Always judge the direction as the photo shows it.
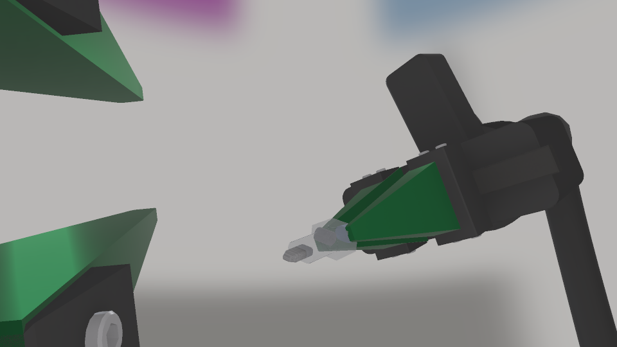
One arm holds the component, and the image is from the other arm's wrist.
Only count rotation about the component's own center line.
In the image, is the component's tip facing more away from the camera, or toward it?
Toward

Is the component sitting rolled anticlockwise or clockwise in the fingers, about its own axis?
Clockwise

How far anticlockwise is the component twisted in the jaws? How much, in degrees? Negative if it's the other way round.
-31
